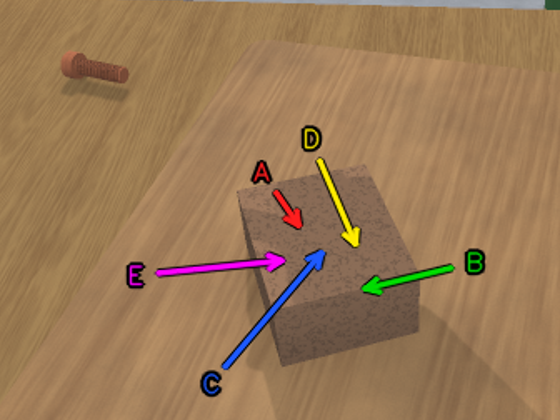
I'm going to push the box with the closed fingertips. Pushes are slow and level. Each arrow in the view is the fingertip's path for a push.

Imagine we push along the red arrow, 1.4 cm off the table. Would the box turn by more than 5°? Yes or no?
No

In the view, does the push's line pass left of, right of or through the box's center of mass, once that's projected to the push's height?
Through it

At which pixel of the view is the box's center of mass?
(325, 259)

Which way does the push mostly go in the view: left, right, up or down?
down

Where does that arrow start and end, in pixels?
From (276, 192) to (298, 225)
